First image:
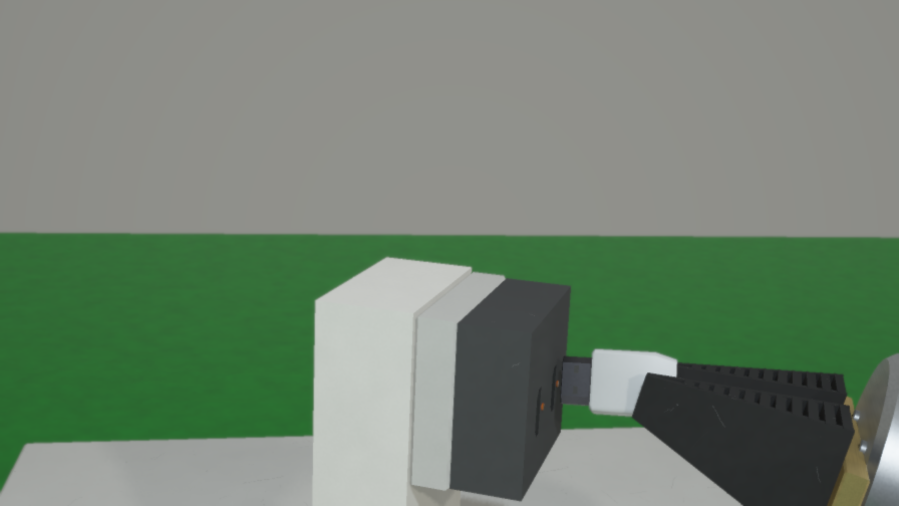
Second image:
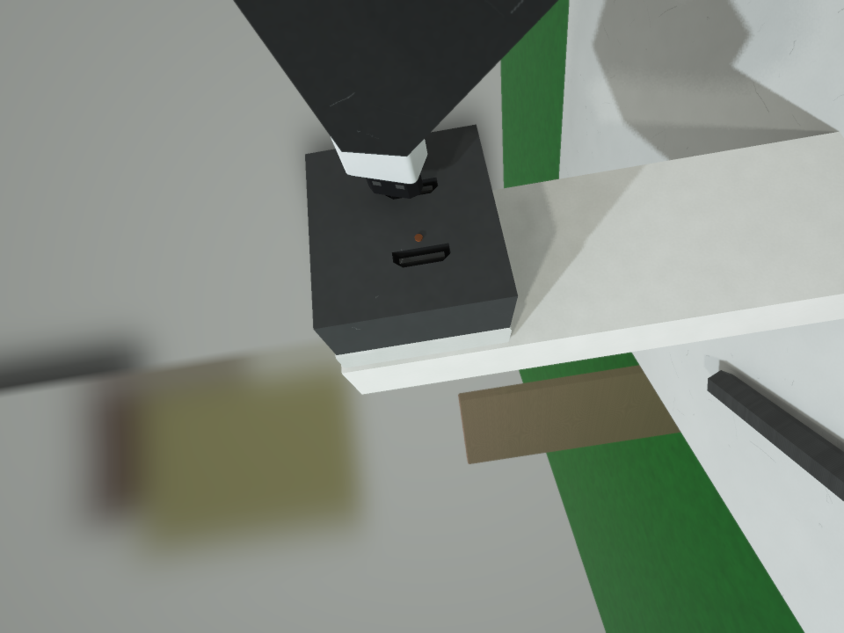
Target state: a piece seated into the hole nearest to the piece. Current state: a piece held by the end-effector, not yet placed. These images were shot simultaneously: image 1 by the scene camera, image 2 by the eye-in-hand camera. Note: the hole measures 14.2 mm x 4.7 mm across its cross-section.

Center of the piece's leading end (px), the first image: [562, 379]
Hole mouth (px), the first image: [553, 389]
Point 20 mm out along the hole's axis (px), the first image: [619, 399]
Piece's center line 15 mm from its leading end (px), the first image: [613, 382]
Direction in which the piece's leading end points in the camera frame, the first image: [-0.97, -0.03, 0.24]
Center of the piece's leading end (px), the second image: [394, 189]
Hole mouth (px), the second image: [411, 188]
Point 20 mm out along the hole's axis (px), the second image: [401, 131]
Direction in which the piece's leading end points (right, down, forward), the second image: [0.16, 0.42, 0.89]
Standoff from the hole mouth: 2.8 mm
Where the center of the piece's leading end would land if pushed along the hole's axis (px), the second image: [396, 196]
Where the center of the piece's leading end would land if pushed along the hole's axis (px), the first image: [552, 378]

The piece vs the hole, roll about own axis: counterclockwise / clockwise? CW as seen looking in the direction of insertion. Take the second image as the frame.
Clockwise

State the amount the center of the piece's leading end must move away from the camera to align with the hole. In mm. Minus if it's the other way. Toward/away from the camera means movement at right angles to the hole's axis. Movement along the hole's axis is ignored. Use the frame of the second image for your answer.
1.5

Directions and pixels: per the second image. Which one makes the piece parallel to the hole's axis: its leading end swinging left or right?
Left

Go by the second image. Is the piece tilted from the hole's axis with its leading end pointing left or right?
Right

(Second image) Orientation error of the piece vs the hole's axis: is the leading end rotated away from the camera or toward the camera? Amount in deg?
4° toward

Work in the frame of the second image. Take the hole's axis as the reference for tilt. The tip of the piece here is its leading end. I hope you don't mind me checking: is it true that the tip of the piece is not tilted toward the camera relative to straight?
No

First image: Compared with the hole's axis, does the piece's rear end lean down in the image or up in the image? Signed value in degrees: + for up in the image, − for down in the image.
5

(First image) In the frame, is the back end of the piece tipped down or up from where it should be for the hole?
up
